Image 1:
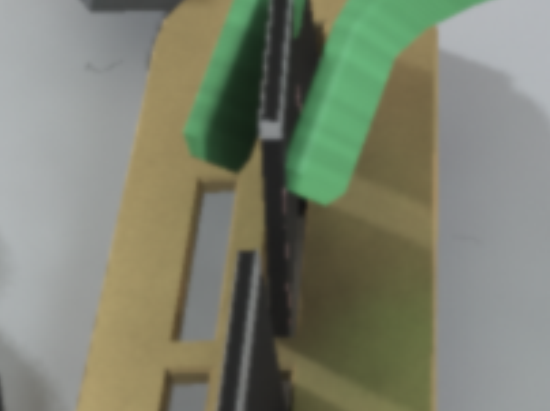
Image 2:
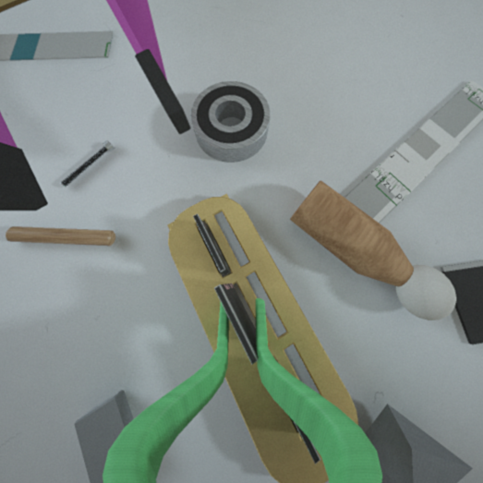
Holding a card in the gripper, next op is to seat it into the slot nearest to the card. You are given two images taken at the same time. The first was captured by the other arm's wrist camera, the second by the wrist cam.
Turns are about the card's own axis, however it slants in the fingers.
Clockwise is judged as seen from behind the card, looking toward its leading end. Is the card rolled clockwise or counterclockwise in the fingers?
Counterclockwise

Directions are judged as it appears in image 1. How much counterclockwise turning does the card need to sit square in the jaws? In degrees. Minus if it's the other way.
-30

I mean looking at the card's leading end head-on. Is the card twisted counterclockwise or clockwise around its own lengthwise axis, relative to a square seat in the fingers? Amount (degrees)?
Clockwise, 30°

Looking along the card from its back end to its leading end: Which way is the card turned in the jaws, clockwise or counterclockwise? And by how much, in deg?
Counterclockwise, 30°
